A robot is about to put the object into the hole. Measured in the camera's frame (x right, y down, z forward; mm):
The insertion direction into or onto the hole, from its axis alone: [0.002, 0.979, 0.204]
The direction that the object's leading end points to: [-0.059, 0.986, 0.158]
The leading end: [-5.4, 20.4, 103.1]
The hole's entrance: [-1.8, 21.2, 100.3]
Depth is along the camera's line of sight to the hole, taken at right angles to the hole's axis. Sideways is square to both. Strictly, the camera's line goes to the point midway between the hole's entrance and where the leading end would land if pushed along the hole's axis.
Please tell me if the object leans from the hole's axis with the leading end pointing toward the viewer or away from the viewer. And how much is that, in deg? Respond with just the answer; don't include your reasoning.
3° toward
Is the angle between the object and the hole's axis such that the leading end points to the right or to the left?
Left
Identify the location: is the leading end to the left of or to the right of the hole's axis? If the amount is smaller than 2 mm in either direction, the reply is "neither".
Left
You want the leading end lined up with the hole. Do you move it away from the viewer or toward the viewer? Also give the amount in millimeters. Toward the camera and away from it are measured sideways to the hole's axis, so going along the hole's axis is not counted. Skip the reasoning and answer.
3.0 mm toward
